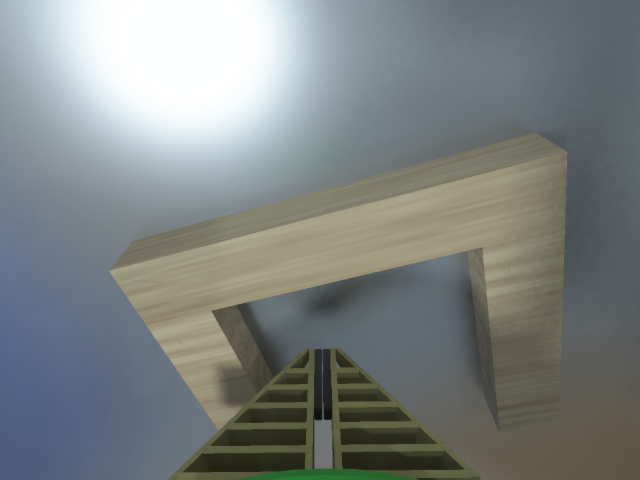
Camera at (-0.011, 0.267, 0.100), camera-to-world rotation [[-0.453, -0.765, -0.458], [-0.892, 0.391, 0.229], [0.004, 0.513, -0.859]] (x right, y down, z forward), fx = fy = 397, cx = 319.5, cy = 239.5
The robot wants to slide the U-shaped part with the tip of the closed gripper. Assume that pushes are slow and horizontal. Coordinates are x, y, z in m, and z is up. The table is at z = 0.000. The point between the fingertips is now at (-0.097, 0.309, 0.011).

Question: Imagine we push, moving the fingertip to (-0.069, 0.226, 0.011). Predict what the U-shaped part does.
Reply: It slides along with almost no turn.

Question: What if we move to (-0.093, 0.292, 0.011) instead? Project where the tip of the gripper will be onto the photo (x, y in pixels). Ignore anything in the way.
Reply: (368, 328)

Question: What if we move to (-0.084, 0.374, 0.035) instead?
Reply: (102, 463)

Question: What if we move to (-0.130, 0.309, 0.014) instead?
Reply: (366, 422)
